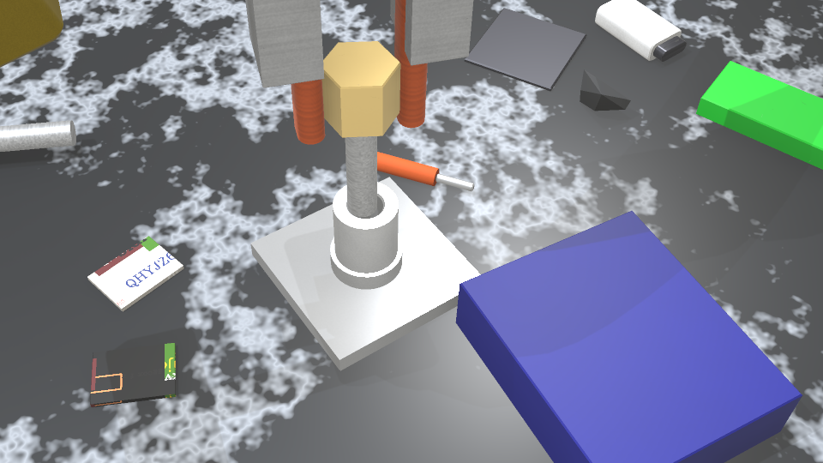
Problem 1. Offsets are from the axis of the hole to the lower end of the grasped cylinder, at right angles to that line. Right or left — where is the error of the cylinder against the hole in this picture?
Left
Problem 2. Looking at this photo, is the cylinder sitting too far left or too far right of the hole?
It's sitting too far left.
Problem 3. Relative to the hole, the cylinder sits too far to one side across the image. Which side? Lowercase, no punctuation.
left
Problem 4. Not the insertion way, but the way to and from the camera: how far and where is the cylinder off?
3.0 mm too close to the camera
